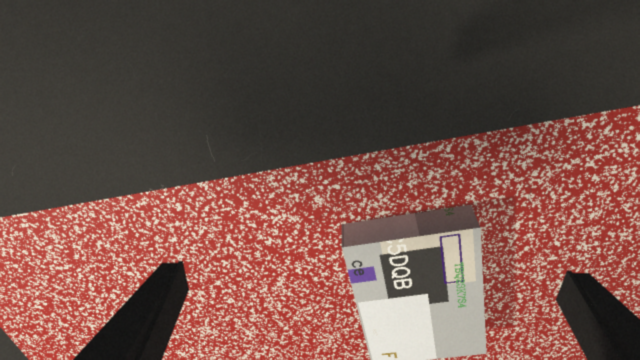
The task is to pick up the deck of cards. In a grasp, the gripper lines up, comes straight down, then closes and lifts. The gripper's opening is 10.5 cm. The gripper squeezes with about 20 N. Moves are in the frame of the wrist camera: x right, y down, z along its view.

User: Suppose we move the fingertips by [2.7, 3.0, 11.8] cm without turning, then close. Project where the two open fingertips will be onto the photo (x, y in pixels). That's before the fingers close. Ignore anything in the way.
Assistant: [299, 285] and [494, 290]

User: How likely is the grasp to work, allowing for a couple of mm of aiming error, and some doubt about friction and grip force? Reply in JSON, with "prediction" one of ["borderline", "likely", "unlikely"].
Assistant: {"prediction": "likely"}
